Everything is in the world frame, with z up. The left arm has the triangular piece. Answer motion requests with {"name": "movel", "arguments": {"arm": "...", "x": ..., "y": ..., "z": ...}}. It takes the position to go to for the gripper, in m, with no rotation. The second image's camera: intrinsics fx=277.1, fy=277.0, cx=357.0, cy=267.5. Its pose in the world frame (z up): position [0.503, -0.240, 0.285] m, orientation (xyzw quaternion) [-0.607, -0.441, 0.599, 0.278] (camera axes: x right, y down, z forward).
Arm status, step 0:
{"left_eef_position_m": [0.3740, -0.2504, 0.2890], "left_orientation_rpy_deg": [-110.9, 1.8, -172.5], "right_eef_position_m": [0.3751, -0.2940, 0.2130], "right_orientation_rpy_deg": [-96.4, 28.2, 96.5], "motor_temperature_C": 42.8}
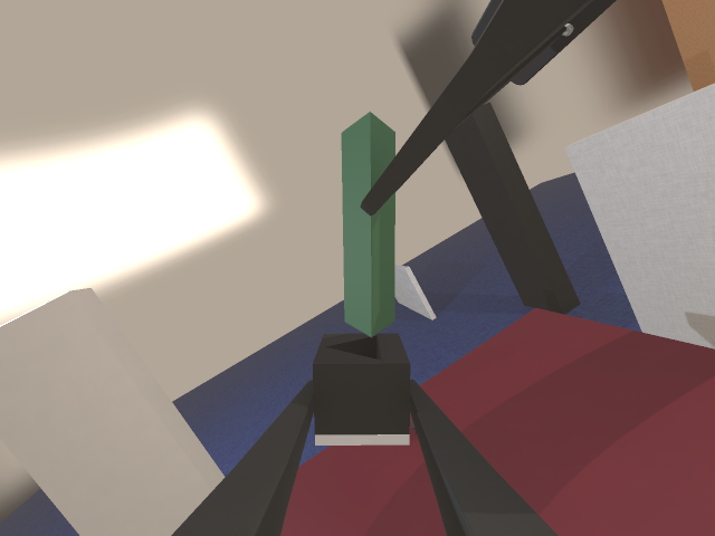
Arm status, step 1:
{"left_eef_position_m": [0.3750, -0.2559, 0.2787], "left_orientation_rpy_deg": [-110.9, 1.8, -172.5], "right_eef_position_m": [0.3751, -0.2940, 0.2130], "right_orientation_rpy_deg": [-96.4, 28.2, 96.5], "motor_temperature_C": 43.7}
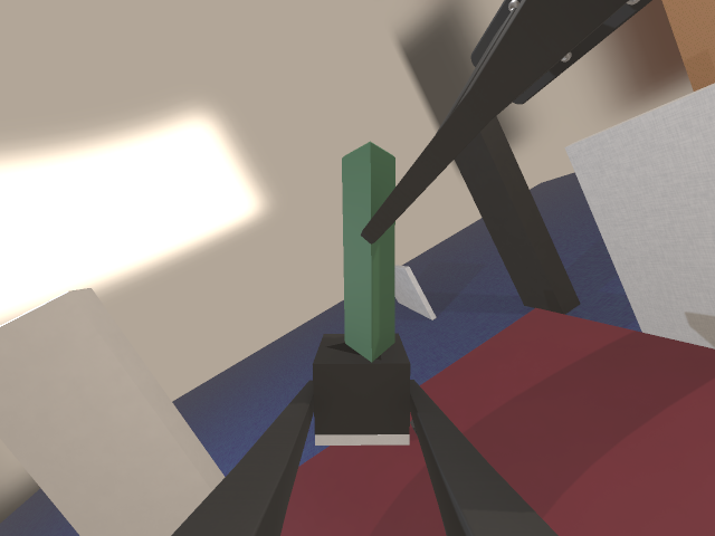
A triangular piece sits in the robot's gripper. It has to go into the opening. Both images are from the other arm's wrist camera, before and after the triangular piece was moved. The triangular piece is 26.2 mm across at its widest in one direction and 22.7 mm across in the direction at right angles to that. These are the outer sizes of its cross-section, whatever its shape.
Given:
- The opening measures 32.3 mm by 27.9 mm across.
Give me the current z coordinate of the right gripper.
0.2130
